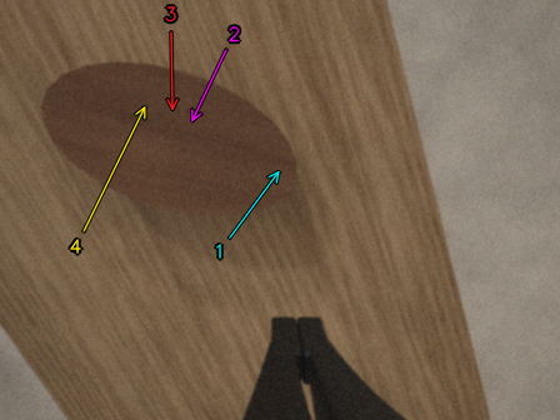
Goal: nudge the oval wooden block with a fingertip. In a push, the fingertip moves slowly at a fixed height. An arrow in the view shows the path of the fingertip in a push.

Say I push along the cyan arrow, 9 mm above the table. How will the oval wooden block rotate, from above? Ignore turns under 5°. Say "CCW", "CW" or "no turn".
CCW
